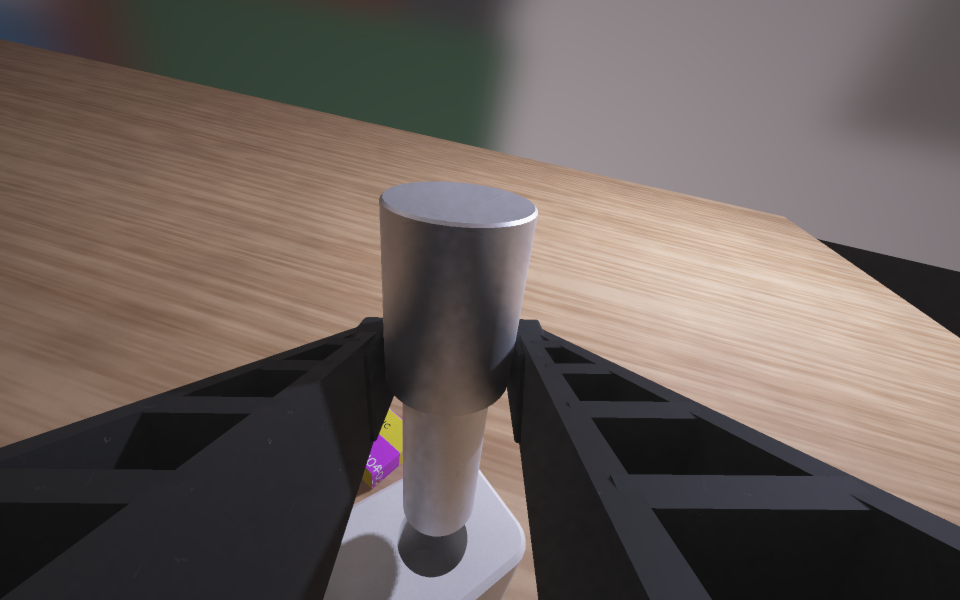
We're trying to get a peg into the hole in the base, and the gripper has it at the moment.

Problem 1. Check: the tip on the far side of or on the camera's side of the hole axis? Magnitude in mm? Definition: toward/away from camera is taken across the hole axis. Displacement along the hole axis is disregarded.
2.0 mm to the far side
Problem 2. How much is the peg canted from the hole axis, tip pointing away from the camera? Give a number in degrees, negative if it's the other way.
-3
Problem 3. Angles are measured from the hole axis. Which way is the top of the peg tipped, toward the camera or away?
away
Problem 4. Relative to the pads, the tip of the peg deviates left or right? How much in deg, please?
5° left
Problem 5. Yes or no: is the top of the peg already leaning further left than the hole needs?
yes
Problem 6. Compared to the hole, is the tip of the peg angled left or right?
Right.
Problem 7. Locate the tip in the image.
(438, 499)
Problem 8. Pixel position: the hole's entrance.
(432, 536)
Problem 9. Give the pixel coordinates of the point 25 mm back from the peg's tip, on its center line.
(443, 438)
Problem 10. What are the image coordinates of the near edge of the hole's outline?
(425, 576)
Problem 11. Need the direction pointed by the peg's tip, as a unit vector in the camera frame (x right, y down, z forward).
[-0.10, 0.87, 0.49]
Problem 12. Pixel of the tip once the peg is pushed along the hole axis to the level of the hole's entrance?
(433, 529)
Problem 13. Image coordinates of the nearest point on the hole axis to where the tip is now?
(438, 507)
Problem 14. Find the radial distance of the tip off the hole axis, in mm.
2.0
